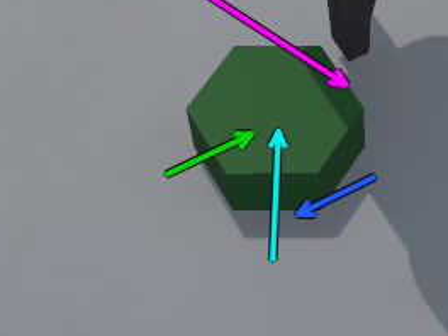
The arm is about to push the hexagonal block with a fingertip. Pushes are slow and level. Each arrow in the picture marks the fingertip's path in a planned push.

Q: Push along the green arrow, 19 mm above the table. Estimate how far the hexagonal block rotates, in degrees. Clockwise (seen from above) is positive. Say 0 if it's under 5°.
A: 0

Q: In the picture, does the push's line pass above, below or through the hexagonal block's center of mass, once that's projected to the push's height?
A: Through it

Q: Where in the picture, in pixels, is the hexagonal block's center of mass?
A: [277, 127]

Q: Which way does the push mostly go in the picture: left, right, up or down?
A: right
